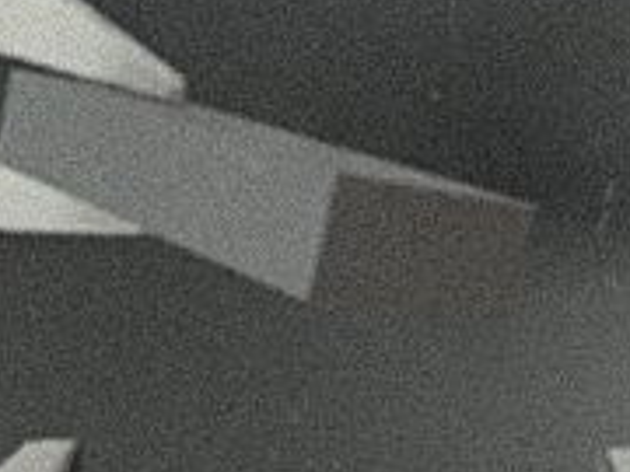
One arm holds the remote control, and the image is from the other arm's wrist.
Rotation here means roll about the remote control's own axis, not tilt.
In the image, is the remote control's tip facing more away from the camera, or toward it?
toward
